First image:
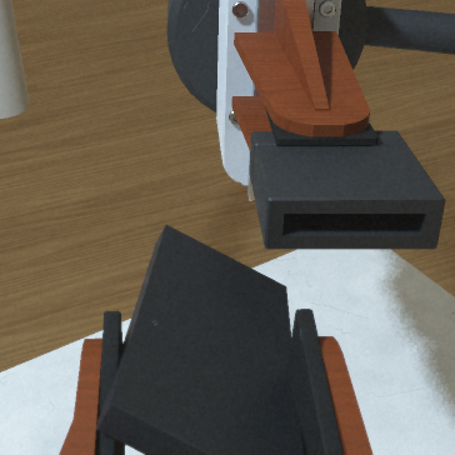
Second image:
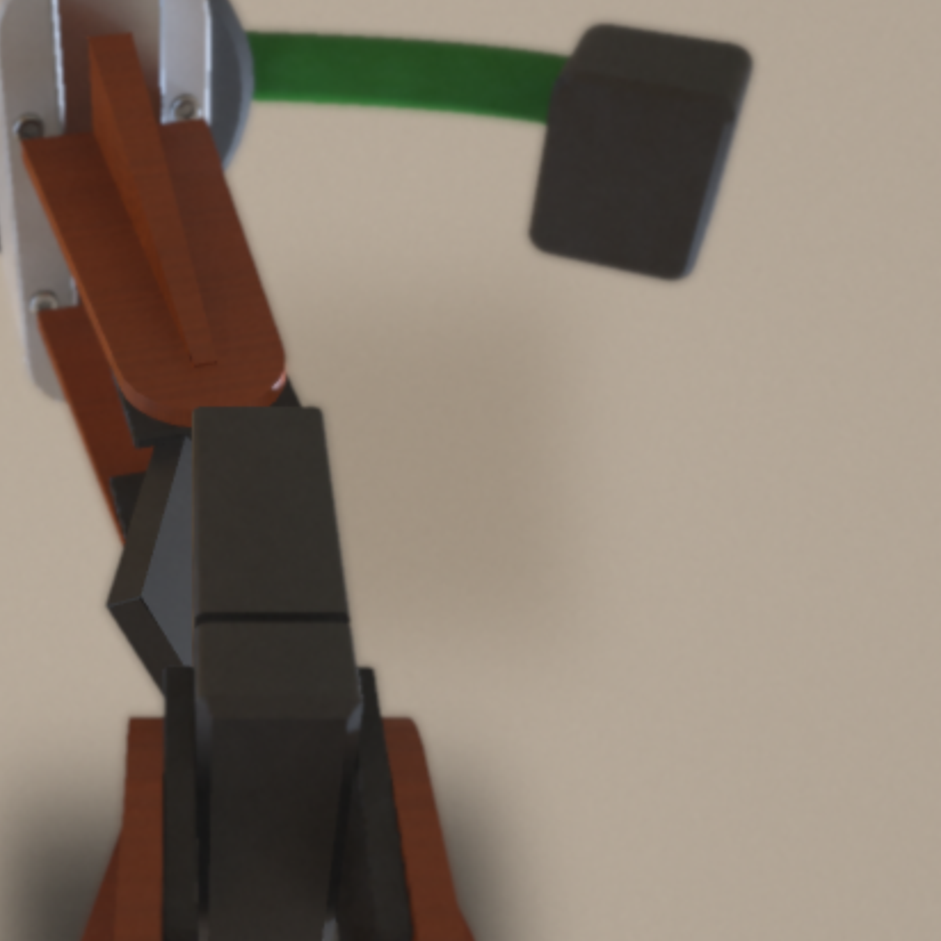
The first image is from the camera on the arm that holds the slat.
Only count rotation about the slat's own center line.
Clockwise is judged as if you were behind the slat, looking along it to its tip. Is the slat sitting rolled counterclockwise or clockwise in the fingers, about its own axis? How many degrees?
27° clockwise

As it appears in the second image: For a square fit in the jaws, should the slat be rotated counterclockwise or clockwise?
Clockwise
